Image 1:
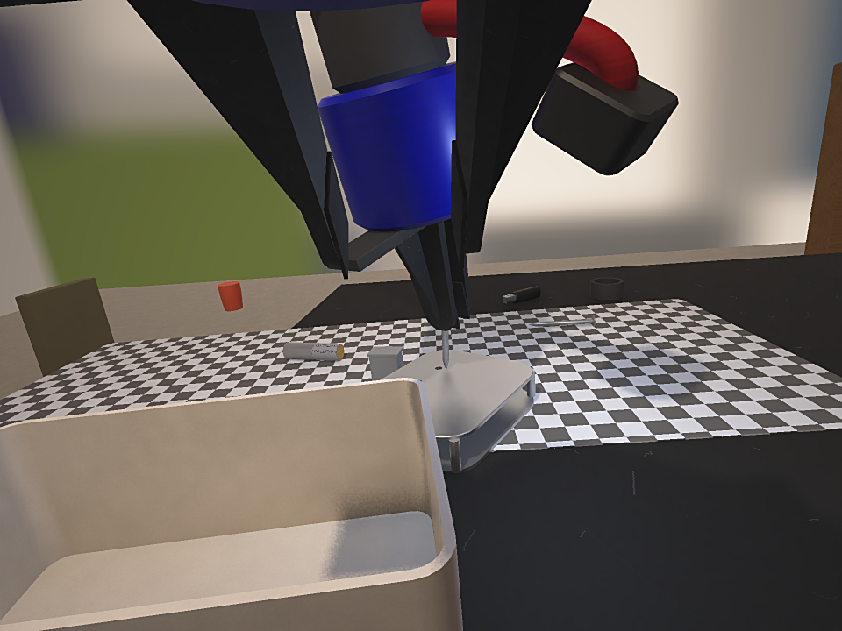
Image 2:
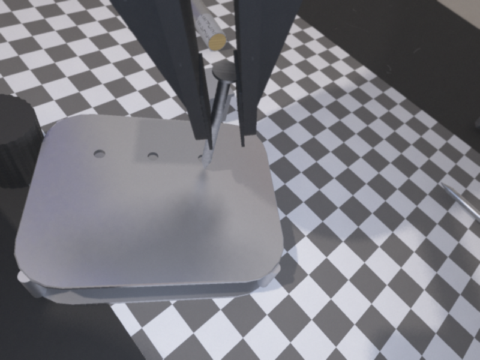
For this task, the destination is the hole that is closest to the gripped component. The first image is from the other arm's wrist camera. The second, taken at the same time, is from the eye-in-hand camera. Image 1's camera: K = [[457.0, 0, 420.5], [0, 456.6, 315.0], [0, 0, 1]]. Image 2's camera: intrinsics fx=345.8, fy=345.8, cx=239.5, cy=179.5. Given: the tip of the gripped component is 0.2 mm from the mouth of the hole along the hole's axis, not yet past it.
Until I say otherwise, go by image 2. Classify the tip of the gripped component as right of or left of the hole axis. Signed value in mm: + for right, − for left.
1.5
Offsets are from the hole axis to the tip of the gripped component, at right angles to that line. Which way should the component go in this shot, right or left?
It should go left.
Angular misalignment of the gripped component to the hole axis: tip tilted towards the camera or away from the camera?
away
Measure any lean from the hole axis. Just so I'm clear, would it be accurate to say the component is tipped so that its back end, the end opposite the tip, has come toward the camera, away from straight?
Yes
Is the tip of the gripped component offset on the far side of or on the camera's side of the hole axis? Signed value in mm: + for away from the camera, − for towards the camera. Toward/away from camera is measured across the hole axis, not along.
-5.3
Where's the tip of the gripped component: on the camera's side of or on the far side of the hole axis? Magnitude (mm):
5.3 mm to the camera's side
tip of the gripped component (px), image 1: (446, 369)
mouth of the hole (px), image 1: (438, 368)
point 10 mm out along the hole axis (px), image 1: (437, 353)
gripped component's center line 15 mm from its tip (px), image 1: (445, 347)
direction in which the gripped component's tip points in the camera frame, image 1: [0.04, 0.94, 0.33]
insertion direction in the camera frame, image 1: [0.09, 0.95, 0.29]
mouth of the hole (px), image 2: (203, 158)
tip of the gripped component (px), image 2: (204, 168)
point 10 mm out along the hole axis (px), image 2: (206, 144)
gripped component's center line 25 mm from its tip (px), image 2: (212, 132)
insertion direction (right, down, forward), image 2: [-0.21, 0.57, 0.80]
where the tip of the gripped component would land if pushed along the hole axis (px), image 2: (204, 168)
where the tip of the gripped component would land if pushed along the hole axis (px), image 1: (446, 369)
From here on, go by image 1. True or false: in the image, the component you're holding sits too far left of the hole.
False
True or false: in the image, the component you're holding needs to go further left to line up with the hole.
True
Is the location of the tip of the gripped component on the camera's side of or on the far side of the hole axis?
camera's side
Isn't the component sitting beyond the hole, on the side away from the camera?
No
